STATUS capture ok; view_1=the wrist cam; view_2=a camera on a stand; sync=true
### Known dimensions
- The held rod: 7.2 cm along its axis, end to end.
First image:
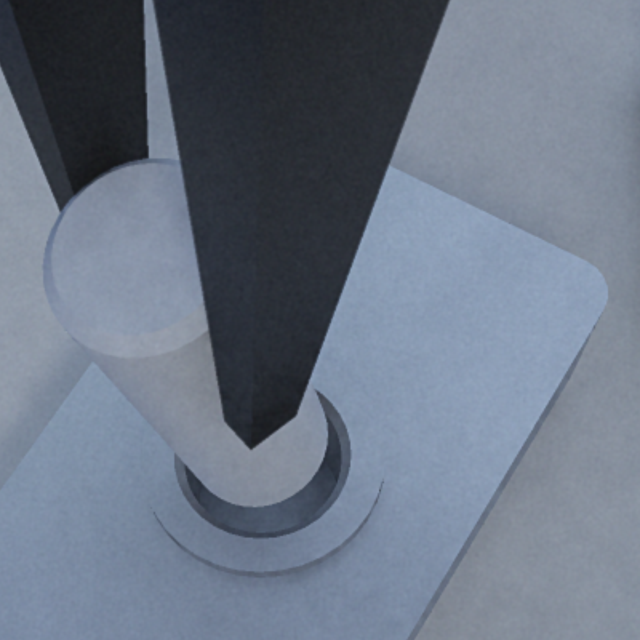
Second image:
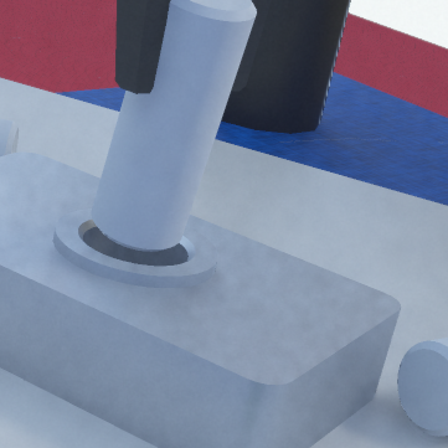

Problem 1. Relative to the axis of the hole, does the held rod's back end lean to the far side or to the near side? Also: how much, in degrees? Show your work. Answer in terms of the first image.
Tip at (259, 441)
50 mm back along its center line: (188, 327)
If it were straight, that would be at (238, 298)
The difference has a component of 19.1 px to the near side
At about 6.23 px/mm, that's 19.1 / 6.23 = 3.1 mm
Its back end leans asin(3.1 / 50) = 4° that way, so its tip points to the far side
So: Near side, 4°
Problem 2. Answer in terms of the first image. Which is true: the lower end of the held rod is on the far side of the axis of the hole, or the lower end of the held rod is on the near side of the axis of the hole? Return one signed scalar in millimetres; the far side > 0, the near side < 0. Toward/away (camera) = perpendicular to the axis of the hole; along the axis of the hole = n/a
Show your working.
The first image: tip at (259, 441), hole at (262, 454)
The second image: tip at (135, 229), hole at (136, 240)
Let g be the gap along the axis, d the offset away from the first image's camera, and s the offset to the right in the first image
s ≈ -0.2 mm
In the first image it looks 2.5 mm out along the axis: 0.4 g + 0.92 d = 2.5
In the second image it looks 3.0 mm out along the axis: 0.93 g - 0.07 d + 0.36 s = 3.0
Solving: g = 3.4 mm, d = 1.2 mm
So: 1.2
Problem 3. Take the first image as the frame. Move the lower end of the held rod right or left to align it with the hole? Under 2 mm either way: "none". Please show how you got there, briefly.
Tip at (259, 441), hole at (262, 454)
Gap along the axis ≈ 3.4 mm
Pushed straight in, it lands at (260, 448)
Its miss has a component of 0.9 px left
Scale that way ≈ 5.2 px/mm
Offset = 0.9 / 5.2 = 0.2 mm
So: none
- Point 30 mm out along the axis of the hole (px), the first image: (251, 381)
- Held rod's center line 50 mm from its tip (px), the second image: (184, 70)
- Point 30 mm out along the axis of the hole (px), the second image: (157, 141)
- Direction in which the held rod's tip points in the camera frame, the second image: [-0.23, 0.81, 0.54]
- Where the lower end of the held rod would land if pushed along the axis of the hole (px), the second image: (132, 240)
